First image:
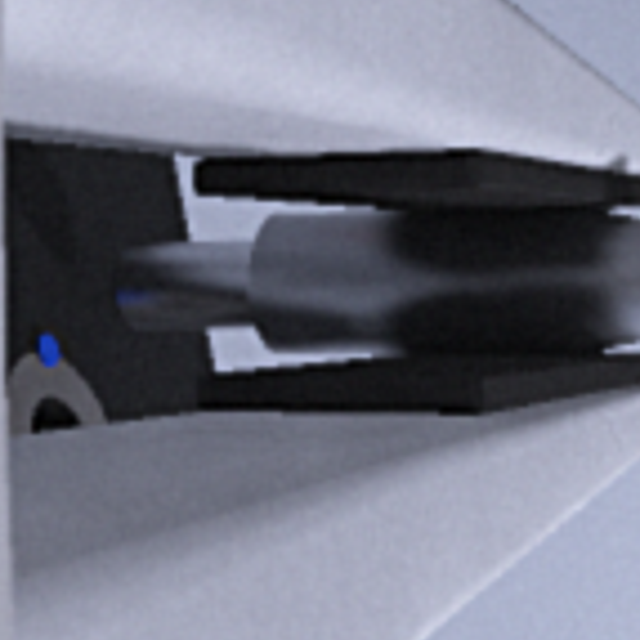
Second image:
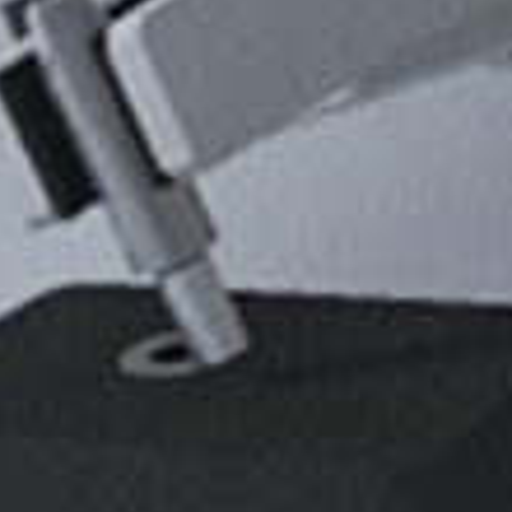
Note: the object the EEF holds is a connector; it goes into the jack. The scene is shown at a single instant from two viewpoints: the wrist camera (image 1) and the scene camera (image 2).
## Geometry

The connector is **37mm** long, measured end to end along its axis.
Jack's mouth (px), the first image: (61, 445)
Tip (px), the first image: (126, 285)
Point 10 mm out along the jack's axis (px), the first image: (198, 401)
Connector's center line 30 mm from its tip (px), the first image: (574, 280)
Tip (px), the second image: (225, 361)
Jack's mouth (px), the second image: (178, 353)
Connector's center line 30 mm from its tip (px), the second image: (90, 70)
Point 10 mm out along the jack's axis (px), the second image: (162, 257)
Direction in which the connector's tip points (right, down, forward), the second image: [0.38, 0.90, 0.23]
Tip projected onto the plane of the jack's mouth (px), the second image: (229, 386)
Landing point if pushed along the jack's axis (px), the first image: (94, 297)

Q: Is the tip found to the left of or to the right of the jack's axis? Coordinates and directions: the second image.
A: Right

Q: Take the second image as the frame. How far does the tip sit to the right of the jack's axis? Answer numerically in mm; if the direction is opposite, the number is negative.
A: 4.3

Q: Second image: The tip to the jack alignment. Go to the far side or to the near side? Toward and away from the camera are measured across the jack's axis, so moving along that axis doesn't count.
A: Far side

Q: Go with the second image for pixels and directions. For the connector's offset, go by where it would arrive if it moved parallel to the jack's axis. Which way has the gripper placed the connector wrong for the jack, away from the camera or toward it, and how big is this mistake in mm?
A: Toward the camera, 11.6 mm.

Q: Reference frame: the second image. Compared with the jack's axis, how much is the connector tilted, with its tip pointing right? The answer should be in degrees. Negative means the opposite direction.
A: 15

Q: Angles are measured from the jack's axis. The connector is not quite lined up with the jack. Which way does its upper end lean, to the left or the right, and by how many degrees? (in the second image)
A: To the left, 15°

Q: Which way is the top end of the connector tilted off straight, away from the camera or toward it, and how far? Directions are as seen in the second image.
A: Away from the camera, 7 degrees

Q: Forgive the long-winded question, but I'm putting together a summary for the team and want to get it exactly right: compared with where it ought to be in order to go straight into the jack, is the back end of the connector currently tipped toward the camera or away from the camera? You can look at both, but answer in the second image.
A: Away
